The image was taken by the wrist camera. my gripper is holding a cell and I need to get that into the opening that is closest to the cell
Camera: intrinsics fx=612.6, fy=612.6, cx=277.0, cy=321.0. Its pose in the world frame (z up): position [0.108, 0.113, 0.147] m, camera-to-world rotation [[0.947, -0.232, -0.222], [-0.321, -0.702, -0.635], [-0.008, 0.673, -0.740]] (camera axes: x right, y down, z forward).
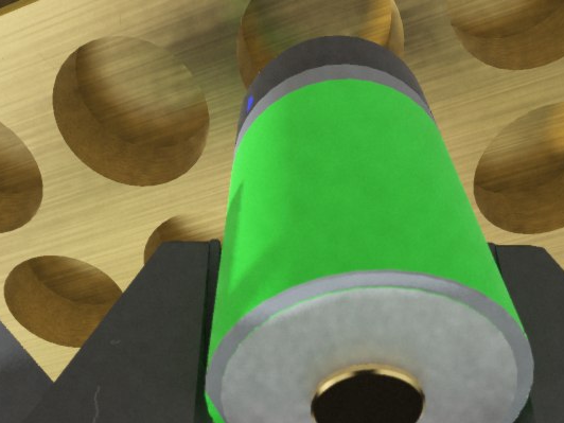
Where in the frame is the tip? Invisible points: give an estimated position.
(331, 133)

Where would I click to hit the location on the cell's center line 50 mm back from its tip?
(357, 327)

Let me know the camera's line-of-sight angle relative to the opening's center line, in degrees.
19°

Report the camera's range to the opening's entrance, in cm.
13.4 cm

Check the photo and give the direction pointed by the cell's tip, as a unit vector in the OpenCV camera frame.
[0.01, -0.67, 0.74]

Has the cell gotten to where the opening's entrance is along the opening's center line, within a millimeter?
no

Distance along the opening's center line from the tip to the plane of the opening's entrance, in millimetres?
25.1 mm

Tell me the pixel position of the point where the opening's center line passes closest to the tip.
(326, 105)

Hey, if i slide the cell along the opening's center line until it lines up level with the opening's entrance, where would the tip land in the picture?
(324, 79)

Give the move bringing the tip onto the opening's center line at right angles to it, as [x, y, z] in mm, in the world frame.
[0.4, 5.2, 0.0]

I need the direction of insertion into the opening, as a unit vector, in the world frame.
[0.00, 0.00, -1.00]

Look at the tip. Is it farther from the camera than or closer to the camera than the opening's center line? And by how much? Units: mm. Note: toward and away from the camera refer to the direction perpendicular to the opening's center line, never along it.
farther, 5.2 mm

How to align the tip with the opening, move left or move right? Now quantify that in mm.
left, 0.3 mm

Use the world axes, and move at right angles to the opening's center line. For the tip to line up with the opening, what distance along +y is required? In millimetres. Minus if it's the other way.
5.2

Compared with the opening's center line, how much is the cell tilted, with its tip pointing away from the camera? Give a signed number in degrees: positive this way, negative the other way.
0
